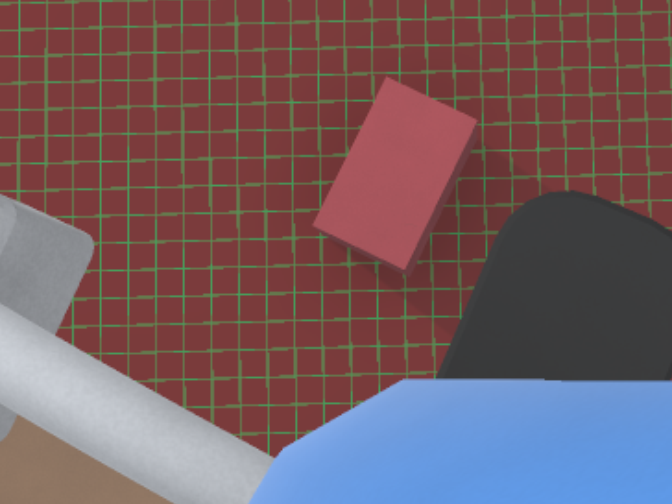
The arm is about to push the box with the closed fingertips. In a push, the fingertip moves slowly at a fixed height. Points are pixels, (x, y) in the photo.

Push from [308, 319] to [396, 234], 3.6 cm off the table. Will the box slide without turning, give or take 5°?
No
